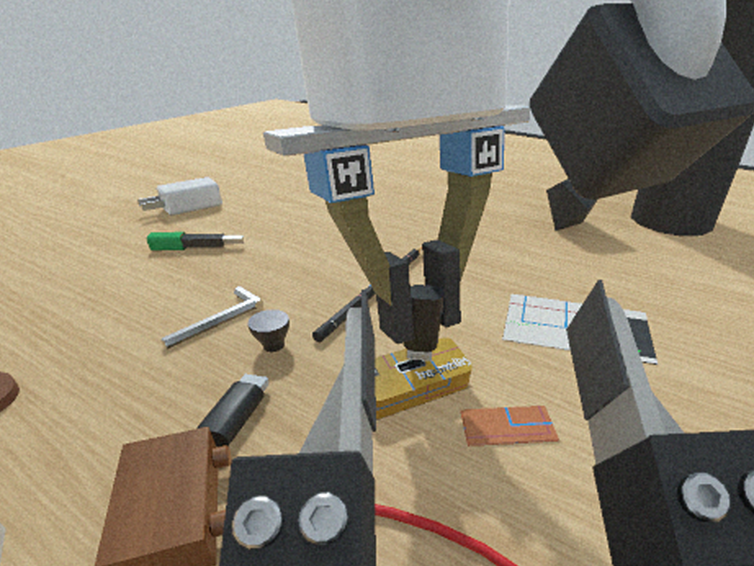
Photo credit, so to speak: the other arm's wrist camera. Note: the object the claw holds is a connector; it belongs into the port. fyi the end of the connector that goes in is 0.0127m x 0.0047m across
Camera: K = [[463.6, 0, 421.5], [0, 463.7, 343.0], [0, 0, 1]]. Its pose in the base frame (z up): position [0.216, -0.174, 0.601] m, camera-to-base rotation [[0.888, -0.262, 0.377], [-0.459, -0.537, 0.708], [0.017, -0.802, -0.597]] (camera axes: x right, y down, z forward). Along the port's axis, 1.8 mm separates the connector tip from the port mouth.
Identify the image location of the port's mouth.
[410, 364]

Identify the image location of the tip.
[419, 356]

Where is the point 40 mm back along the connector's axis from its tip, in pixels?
[425, 293]

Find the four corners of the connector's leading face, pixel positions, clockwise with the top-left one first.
[406, 352], [431, 354], [431, 361], [406, 359]

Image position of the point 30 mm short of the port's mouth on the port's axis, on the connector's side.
[414, 318]

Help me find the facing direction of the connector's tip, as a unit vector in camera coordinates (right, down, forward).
[-0.07, 0.72, 0.69]

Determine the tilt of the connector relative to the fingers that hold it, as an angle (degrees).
15 deg

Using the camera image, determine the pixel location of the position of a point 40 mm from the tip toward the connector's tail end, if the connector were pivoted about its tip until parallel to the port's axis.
[425, 292]

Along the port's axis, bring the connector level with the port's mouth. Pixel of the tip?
[418, 359]

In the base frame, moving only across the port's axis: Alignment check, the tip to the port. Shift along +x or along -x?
-x

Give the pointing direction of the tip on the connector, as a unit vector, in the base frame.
[0.01, 0.13, -0.99]

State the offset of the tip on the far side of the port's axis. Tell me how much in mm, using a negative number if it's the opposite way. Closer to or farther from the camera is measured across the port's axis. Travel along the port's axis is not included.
4

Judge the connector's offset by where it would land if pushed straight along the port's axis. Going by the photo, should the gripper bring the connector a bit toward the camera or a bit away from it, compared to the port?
A bit toward the camera, 4 mm.

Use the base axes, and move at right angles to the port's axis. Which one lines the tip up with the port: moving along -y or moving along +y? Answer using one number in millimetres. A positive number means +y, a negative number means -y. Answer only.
-2

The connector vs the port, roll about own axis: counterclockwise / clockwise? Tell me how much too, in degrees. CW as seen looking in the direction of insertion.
clockwise, 28 deg

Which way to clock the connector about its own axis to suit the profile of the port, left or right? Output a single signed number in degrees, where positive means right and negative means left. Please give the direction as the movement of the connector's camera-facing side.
28

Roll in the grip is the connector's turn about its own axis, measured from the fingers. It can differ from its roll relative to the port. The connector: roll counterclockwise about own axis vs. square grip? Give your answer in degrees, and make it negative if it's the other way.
-31

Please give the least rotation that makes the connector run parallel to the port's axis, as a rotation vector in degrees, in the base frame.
[0, 0, 0]
